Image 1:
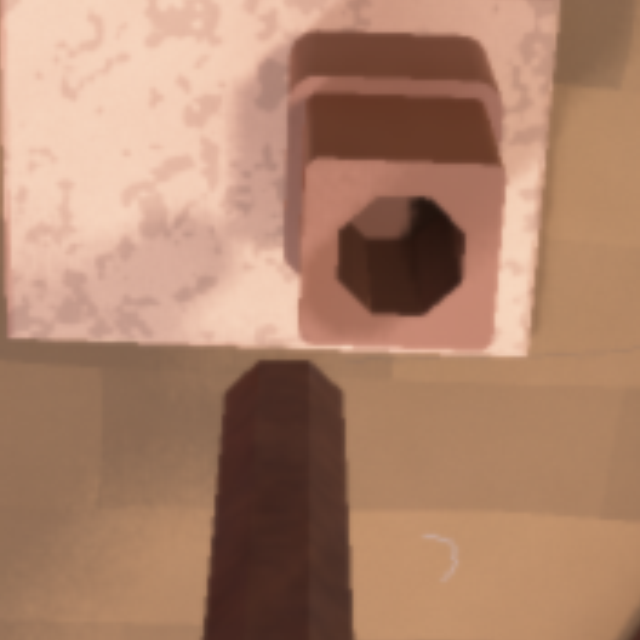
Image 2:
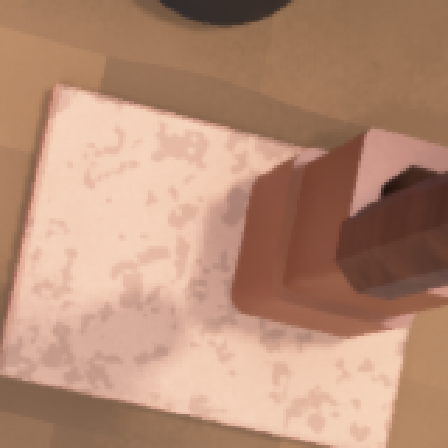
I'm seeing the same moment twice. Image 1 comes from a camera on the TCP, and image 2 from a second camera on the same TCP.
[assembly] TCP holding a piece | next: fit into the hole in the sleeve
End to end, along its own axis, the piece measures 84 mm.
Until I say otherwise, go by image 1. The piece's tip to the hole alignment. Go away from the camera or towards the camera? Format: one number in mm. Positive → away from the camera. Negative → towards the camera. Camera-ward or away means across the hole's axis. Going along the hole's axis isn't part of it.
-9.5

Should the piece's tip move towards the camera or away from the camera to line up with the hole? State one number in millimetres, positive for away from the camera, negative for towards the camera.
-9.5
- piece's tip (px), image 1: (284, 414)
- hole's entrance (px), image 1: (401, 256)
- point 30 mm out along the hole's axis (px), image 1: (415, 367)
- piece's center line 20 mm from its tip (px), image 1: (282, 505)
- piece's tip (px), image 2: (380, 251)
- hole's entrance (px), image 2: (421, 215)
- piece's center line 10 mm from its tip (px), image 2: (411, 241)
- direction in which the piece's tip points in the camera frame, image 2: [-0.22, 0.00, 0.98]
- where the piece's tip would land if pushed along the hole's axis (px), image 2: (330, 267)
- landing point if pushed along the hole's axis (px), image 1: (285, 343)
